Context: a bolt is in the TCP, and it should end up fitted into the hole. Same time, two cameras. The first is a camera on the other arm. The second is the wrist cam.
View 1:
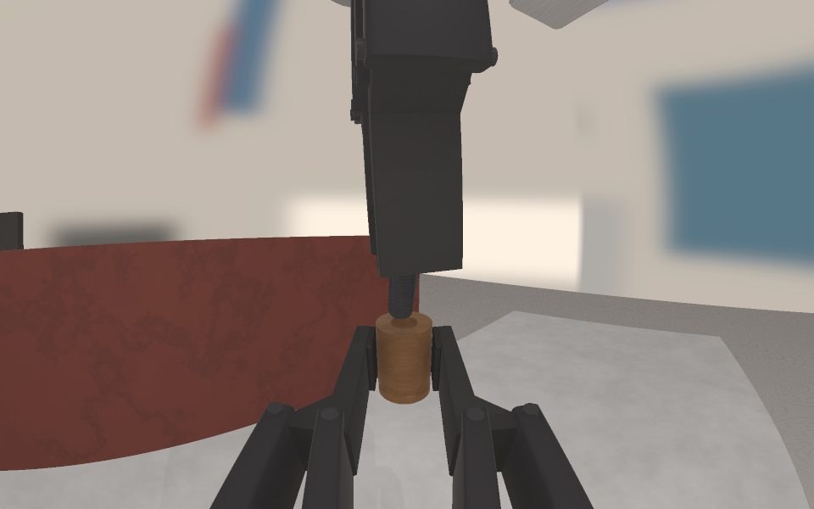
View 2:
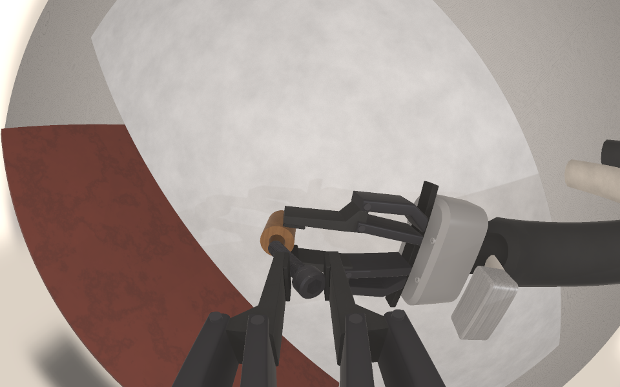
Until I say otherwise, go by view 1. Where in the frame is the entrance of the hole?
[404, 322]
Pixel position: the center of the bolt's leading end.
[400, 309]
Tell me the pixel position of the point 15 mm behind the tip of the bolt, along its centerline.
[402, 284]
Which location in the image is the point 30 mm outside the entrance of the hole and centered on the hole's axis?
[403, 248]
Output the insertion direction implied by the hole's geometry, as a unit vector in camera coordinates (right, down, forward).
[0.00, 0.97, 0.23]
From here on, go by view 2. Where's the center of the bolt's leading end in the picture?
[274, 247]
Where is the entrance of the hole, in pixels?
[277, 242]
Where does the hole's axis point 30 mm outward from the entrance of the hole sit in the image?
[270, 265]
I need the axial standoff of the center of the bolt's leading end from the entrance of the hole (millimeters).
5.1 mm
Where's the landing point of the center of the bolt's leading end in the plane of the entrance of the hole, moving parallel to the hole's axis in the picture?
[275, 243]
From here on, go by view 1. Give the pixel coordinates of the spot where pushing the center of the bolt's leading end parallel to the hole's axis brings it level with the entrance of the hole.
[400, 321]
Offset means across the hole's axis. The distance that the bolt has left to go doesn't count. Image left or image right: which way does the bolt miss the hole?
Image left
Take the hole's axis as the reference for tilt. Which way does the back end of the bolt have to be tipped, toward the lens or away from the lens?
Away from the lens
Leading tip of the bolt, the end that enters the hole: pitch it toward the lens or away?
Toward the lens
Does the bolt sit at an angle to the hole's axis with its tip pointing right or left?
left
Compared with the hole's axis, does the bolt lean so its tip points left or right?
left
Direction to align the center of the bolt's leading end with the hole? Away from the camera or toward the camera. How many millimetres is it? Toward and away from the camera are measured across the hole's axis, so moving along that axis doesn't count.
toward, 0.7 mm
